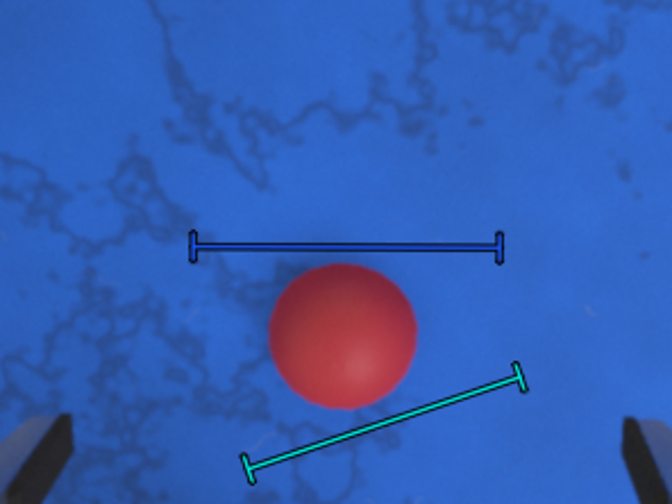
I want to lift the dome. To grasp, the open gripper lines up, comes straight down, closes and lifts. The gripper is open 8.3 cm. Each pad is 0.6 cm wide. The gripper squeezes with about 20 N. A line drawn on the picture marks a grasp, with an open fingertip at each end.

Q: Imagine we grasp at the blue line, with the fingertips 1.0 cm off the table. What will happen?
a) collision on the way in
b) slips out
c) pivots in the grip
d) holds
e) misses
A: e
